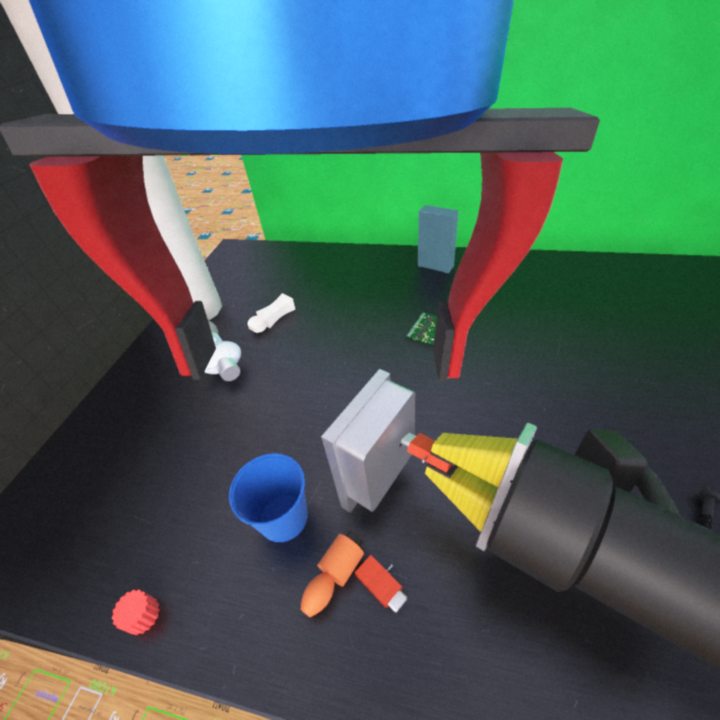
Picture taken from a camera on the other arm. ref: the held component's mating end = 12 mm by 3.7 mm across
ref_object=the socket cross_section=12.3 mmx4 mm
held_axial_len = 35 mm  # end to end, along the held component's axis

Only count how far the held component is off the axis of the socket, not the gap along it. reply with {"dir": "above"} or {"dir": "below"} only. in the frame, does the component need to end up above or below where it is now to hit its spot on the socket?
{"dir": "below"}

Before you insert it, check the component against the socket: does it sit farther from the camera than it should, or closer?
Closer

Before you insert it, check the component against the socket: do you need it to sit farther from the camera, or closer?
Farther
